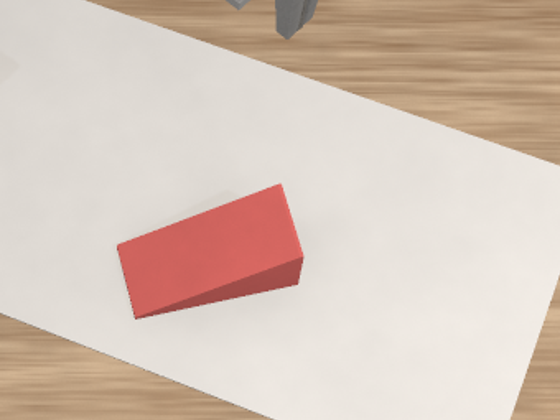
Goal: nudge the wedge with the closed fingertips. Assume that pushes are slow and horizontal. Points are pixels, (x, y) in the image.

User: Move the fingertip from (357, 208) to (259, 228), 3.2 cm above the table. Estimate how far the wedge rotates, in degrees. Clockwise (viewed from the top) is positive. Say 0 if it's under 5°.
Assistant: 0
